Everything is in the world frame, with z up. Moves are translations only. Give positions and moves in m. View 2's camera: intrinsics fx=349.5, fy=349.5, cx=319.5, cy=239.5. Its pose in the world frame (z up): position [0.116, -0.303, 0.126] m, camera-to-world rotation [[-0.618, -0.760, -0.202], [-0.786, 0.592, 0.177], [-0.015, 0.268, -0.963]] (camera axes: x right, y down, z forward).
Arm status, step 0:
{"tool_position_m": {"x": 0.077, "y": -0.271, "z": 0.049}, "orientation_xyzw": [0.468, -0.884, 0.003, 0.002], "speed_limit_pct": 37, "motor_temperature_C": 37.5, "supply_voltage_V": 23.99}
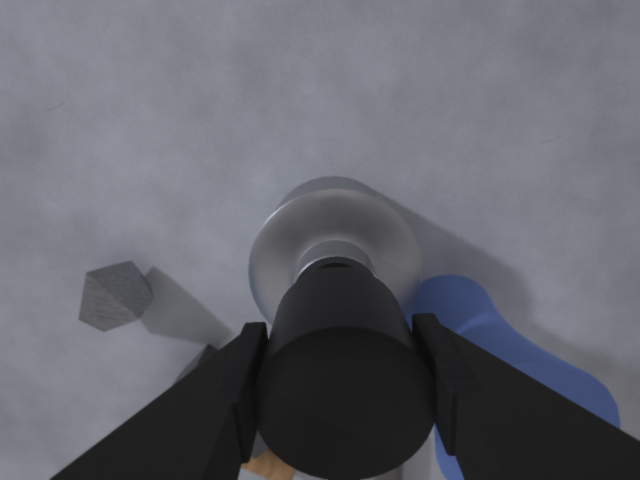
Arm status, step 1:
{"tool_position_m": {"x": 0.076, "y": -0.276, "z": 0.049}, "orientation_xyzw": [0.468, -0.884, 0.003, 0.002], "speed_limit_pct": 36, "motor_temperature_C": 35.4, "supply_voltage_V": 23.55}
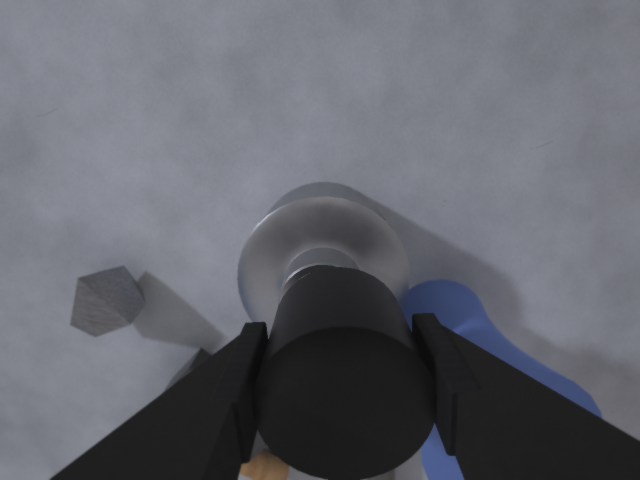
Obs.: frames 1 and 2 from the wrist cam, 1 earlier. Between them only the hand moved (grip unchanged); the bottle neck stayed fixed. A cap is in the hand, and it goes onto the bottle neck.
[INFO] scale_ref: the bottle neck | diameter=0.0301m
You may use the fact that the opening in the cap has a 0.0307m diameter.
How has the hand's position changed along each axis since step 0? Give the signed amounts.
{"x": -0.001, "y": -0.005, "z": 0.000}
